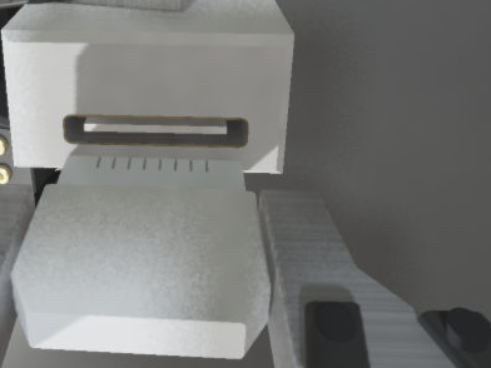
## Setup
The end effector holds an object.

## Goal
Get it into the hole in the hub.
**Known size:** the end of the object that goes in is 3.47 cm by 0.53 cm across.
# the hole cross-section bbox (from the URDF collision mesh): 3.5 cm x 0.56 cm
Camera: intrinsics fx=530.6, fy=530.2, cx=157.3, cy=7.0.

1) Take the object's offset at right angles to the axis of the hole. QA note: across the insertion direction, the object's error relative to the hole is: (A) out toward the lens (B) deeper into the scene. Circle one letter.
B
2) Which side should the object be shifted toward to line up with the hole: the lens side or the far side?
the lens side
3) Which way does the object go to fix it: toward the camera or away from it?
Toward the camera, 8.1 mm.
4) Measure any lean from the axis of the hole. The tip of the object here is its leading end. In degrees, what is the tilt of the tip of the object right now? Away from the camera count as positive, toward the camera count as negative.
-2°
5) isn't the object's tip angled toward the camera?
yes
